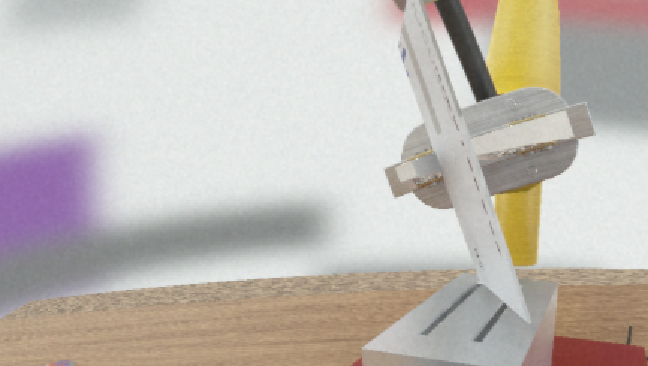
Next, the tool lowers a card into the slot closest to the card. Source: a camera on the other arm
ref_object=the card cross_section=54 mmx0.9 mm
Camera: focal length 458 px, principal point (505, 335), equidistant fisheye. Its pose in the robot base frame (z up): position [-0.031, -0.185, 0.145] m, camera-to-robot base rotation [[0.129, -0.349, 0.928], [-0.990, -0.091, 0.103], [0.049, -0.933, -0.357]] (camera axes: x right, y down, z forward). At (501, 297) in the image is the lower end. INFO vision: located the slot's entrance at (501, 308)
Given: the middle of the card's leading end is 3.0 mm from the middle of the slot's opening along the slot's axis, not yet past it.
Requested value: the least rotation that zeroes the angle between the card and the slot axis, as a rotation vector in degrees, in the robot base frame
[20, 5, 0]
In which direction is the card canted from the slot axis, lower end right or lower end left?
Right
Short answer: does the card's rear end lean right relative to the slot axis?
No
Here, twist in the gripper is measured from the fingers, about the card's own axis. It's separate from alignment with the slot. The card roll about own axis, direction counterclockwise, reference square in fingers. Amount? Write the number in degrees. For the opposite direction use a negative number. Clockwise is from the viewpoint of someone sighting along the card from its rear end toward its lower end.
+23
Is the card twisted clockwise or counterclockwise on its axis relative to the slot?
Counterclockwise
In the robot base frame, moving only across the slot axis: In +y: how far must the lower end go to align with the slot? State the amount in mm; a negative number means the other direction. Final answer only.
-0.4
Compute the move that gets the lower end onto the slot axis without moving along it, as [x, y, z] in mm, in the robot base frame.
[-0.4, -0.4, 0.0]
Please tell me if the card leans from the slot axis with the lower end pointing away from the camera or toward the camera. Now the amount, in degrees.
Away, 3°
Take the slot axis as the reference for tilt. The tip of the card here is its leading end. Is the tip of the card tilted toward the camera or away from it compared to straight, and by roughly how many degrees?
Away from the camera, 3°
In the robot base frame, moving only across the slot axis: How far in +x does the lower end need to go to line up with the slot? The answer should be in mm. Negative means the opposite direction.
-0.4
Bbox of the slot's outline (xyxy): [472, 286, 521, 340]
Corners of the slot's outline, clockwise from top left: (515, 286), (521, 286), (480, 340), (472, 339)
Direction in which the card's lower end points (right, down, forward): [0.31, 0.87, 0.38]
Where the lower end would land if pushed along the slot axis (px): (500, 307)
